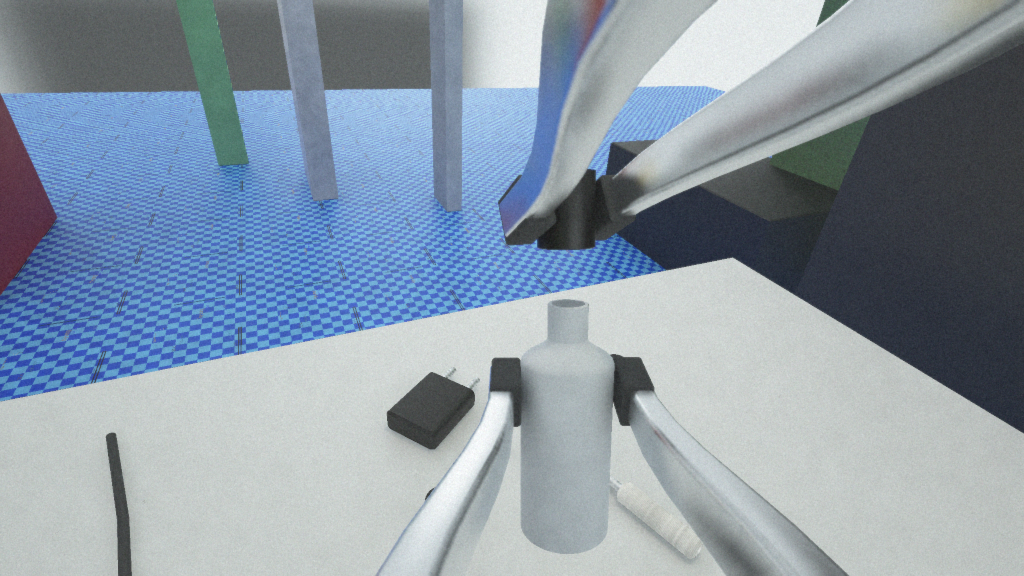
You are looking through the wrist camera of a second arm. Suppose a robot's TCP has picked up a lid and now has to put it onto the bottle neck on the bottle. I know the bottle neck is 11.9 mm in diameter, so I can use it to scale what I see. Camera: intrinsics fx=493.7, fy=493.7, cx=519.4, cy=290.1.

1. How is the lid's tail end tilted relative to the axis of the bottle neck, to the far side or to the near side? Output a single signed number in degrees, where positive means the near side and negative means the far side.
-2

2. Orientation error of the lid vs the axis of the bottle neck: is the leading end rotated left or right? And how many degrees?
1° right
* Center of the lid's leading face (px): (566, 247)
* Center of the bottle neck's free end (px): (568, 303)
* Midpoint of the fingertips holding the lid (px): (554, 221)
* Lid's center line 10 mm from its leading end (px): (565, 211)
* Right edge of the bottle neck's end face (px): (588, 303)
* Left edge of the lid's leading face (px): (537, 247)
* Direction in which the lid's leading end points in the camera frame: [0.02, 0.98, 0.17]
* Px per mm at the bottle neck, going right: 3.5
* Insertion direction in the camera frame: [0.00, 0.98, 0.20]
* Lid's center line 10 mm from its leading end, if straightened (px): (566, 211)
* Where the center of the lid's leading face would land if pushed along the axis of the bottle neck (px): (564, 304)
